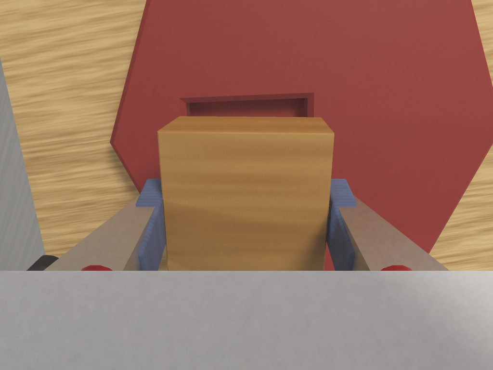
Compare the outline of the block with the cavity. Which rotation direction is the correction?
Counterclockwise
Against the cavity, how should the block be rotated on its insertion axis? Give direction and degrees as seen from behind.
Anticlockwise 2°
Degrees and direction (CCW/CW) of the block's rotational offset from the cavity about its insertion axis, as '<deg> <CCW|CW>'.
2 CW
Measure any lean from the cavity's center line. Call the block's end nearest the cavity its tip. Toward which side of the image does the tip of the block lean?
Right
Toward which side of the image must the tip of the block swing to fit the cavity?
Left
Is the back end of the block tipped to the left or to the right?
left
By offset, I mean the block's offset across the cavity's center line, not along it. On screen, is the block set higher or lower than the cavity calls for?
higher
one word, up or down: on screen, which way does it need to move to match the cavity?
down
